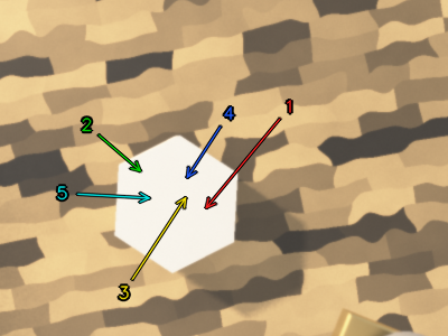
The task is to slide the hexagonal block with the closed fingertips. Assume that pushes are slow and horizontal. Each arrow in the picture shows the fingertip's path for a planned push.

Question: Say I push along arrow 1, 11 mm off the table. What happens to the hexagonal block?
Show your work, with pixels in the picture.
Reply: The push goes from (279, 118) to (206, 207).
In the picture, it goes mostly down.
The center of mass is at (173, 201).
The push's line passes right of the center of mass.
Pushing down, right of the center of mass, turns it clockwise.
Answer: It slides, and turns clockwise by about 15° (seen from above).
